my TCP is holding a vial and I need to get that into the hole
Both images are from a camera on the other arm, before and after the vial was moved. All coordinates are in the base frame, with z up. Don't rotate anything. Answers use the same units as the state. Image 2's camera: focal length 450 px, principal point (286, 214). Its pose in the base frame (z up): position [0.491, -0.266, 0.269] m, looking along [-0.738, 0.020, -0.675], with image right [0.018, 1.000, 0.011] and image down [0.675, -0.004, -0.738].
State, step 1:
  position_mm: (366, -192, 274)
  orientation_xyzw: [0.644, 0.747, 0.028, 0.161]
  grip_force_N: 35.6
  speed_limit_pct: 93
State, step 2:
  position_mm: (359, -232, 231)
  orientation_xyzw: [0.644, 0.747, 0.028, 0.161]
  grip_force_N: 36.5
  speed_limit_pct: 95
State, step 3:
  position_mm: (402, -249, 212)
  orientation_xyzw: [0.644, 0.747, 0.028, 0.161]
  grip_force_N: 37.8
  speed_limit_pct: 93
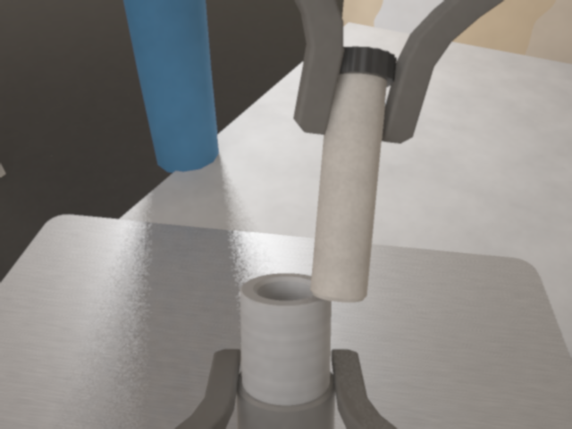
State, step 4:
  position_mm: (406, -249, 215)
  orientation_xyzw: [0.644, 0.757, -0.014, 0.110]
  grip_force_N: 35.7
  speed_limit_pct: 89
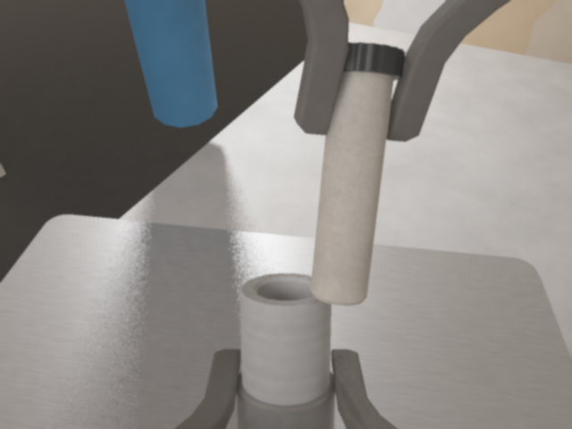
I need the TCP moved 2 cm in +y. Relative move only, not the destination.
(0, 20, 0)
